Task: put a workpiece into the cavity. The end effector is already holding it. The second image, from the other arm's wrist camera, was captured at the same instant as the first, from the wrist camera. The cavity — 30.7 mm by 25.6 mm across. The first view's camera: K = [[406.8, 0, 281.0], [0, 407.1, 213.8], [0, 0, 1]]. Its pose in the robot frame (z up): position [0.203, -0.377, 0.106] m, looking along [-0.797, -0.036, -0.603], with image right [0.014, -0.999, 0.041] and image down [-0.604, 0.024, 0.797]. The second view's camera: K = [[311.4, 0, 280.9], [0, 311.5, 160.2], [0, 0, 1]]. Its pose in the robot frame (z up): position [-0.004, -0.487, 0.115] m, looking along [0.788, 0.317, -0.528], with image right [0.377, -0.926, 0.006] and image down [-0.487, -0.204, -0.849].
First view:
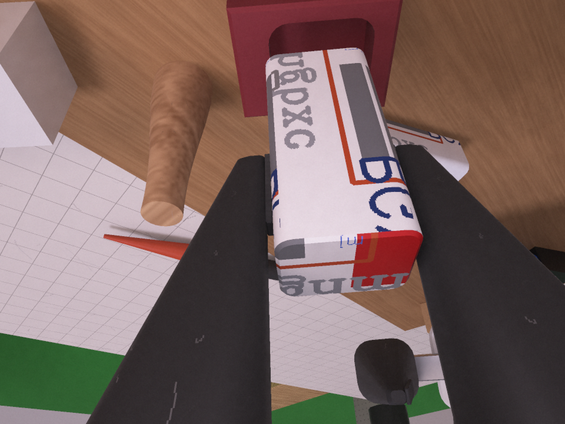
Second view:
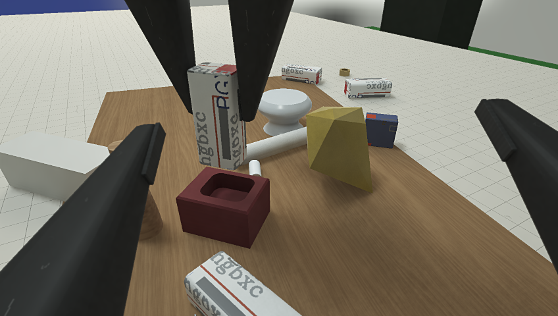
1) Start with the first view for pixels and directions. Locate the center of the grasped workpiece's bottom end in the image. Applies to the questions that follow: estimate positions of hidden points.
(315, 84)
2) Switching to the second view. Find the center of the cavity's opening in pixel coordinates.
(227, 186)
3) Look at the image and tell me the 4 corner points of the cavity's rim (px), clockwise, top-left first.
(215, 171), (257, 179), (241, 203), (196, 193)
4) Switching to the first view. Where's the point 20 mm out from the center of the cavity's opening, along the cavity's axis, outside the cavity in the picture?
(328, 103)
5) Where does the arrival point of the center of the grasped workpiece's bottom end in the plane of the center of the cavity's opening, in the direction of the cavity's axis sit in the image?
(309, 49)
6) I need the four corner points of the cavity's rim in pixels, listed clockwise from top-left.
(266, 25), (377, 16), (367, 93), (273, 100)
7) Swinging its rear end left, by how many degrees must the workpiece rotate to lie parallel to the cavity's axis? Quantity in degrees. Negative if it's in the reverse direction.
1
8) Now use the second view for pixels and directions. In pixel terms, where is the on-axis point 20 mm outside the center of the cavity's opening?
(225, 160)
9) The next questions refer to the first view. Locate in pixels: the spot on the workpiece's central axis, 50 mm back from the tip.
(341, 237)
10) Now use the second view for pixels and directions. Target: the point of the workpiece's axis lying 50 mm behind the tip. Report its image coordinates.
(216, 81)
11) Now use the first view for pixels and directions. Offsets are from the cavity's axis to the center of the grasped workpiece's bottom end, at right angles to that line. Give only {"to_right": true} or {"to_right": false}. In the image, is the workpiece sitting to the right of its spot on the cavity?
{"to_right": false}
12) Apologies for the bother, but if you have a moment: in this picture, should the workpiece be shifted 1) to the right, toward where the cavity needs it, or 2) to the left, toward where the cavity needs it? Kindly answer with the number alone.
1
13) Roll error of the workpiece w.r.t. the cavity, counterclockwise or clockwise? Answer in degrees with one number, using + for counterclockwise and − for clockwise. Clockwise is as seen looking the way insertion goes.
0
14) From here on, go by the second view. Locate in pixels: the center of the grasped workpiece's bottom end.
(223, 159)
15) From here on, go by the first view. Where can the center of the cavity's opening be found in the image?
(321, 62)
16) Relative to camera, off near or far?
Near
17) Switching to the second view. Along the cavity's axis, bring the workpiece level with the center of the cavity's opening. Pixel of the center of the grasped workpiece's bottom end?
(226, 181)
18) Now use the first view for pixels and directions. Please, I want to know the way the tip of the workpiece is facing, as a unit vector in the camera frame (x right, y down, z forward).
[-0.05, -0.79, 0.61]
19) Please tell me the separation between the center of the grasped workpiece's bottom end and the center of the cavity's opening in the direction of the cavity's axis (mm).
17.1 mm
